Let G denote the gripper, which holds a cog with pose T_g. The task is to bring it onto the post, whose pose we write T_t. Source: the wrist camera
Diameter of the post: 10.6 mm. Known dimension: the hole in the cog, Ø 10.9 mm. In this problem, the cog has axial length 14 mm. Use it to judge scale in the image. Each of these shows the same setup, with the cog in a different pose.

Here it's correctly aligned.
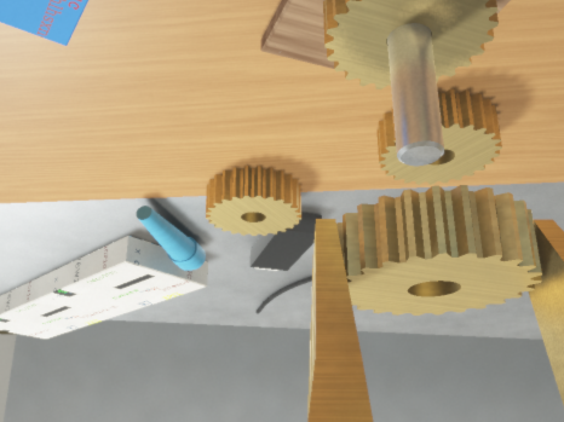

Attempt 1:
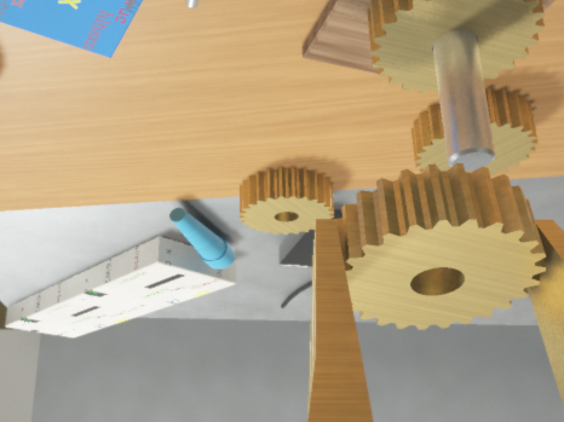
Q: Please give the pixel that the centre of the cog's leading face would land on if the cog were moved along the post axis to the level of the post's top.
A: (419, 155)
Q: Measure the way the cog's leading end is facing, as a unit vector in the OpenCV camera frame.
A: [0.02, -0.82, 0.57]
